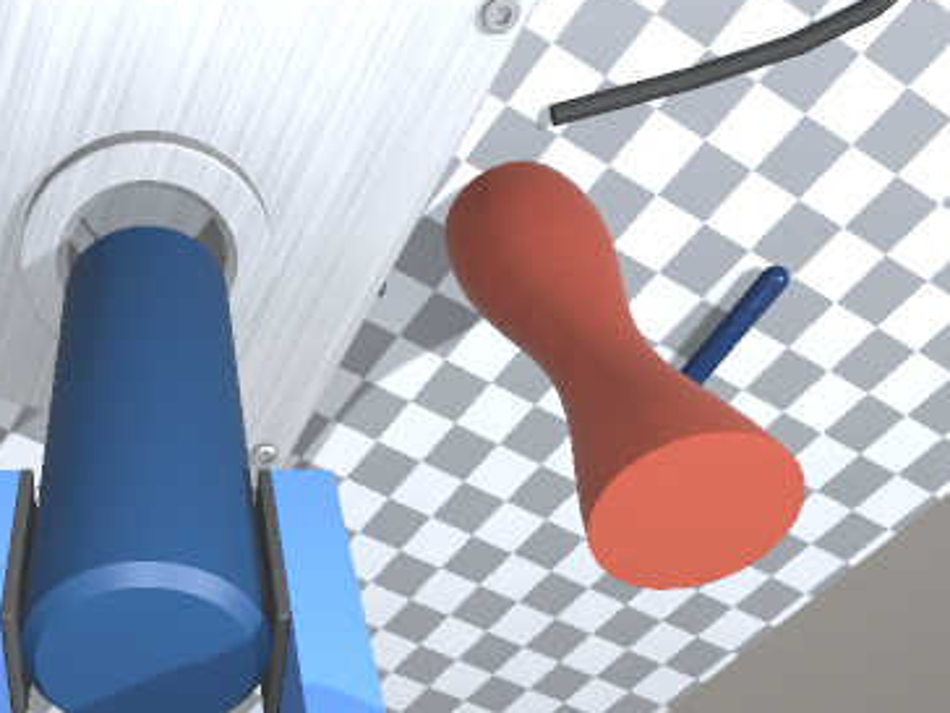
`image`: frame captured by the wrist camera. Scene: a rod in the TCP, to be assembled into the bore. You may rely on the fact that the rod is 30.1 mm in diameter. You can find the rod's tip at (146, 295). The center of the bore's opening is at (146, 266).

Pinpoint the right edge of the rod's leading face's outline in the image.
(216, 295)
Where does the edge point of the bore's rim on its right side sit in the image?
(227, 266)
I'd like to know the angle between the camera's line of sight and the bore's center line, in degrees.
27.6
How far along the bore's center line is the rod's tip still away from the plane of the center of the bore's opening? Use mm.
6.3 mm
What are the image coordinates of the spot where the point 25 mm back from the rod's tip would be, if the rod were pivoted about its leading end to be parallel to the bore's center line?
(146, 368)
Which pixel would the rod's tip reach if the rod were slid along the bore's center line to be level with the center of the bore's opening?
(146, 279)
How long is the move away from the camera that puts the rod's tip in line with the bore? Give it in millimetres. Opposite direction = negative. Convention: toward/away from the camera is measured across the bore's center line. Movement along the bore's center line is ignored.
-2.7
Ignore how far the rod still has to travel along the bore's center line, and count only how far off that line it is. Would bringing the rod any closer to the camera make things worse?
No
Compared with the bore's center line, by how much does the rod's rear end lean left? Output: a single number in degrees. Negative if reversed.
0.0
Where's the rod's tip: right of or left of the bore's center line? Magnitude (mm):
0.2 mm left
